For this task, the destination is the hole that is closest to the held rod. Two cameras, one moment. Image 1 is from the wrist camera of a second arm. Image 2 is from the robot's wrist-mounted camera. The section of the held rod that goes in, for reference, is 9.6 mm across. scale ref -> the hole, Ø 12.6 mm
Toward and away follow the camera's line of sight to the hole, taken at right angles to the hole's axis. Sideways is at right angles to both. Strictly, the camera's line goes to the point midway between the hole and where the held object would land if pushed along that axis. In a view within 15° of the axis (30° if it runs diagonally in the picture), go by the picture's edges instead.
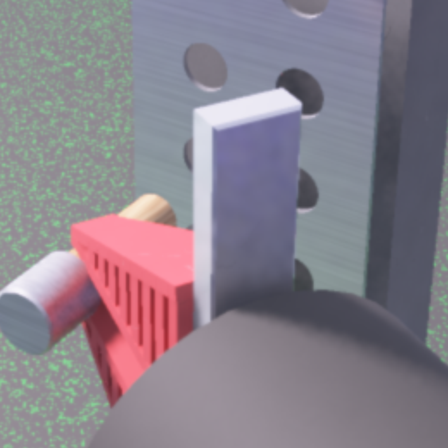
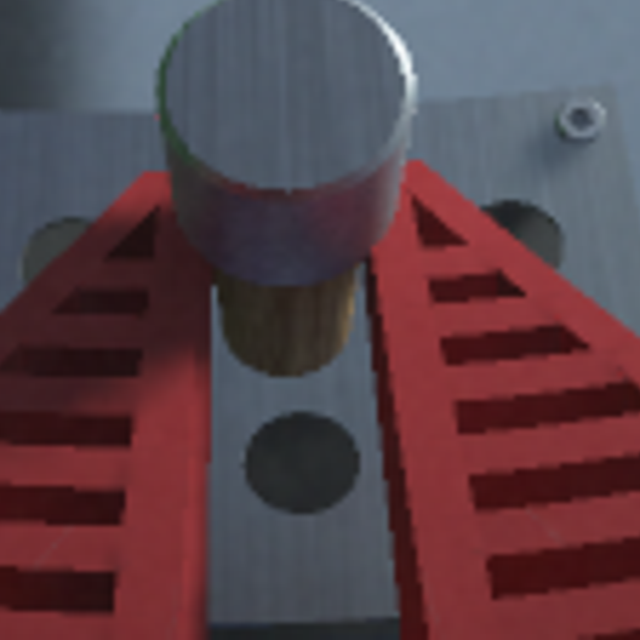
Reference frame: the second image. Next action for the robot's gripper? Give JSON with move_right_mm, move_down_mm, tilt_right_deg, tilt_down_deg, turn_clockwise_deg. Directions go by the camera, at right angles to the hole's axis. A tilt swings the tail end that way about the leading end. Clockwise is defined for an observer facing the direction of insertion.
{"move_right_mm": 1.0, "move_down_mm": -0.9, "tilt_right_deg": -1, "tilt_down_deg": 0, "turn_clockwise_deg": 0}
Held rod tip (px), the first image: (156, 216)
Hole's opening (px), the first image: (299, 93)
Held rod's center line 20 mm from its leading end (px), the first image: (95, 264)
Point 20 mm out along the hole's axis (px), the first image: (255, 128)
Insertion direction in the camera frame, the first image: [0.56, -0.36, 0.75]
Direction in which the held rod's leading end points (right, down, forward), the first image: [0.56, -0.35, 0.75]
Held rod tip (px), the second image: (286, 319)
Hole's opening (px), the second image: (301, 462)
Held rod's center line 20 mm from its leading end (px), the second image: (285, 229)
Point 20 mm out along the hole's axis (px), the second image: (301, 424)
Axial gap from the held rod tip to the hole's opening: 0.0600 m
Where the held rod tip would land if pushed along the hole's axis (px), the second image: (292, 470)
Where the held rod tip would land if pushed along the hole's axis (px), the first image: (302, 98)
